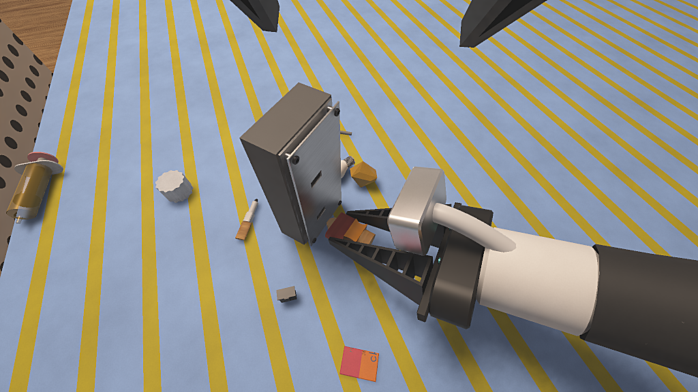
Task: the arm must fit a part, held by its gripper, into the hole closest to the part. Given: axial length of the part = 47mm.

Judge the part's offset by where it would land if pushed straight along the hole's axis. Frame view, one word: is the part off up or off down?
down
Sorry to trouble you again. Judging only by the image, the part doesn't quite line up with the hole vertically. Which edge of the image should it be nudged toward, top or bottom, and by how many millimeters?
Top, 4.3 mm
